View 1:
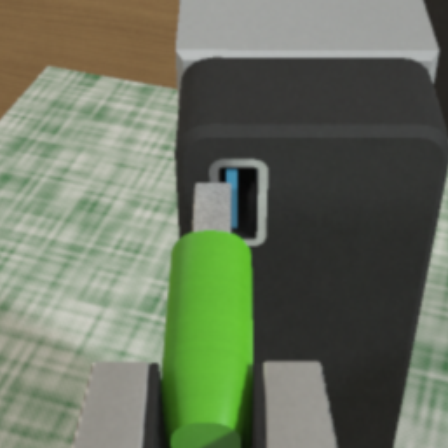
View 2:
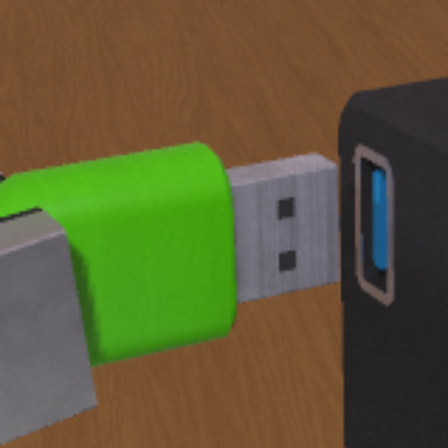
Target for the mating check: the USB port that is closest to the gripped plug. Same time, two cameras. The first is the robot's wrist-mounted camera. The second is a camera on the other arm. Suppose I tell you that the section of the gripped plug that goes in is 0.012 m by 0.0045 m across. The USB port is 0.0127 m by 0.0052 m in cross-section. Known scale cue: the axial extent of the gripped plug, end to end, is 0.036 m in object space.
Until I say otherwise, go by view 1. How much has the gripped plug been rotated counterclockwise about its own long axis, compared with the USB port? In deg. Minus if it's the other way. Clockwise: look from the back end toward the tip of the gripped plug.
0
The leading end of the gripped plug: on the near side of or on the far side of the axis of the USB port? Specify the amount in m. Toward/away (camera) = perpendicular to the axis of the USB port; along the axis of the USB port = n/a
near side, 0.0004 m
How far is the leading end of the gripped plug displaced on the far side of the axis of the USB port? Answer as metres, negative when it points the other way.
-0.0004
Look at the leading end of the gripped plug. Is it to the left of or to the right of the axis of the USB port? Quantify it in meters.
left, 0.0032 m
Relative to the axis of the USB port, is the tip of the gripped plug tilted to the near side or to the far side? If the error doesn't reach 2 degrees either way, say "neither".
neither
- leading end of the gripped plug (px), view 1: (213, 218)
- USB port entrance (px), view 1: (238, 204)
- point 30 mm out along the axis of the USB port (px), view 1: (238, 388)
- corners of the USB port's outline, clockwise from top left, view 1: (218, 166), (259, 166), (257, 239), (219, 239)
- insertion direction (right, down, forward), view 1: [0.00, -0.65, 0.76]
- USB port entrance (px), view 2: (374, 225)
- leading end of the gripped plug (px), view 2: (329, 217)
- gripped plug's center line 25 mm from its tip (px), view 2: (84, 265)
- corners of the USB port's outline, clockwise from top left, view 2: (360, 154), (386, 169), (388, 295), (362, 278)
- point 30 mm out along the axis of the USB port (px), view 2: (77, 285)
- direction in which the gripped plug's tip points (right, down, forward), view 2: [0.89, -0.16, 0.43]
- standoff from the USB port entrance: 0.0032 m
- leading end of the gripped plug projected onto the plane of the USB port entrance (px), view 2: (358, 211)
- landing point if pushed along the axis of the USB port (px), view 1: (214, 201)
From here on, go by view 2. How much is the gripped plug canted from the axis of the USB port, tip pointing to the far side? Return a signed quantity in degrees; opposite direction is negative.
0
